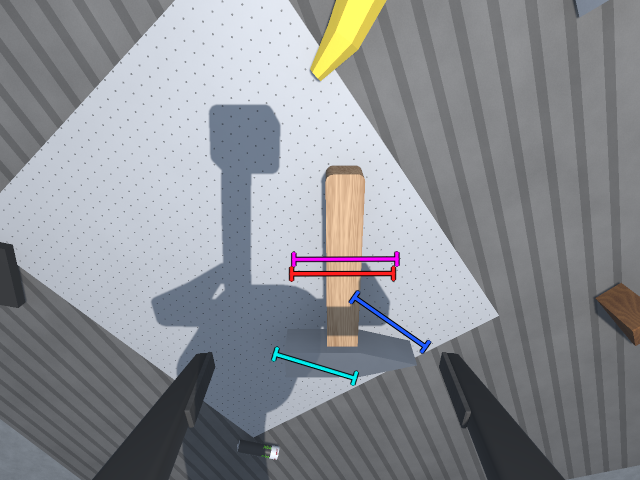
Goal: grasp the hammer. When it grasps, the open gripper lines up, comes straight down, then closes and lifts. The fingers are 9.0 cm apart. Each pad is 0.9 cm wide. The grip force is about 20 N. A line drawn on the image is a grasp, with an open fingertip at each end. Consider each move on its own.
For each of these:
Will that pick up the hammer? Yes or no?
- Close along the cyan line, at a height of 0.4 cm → No
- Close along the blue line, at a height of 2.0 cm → No
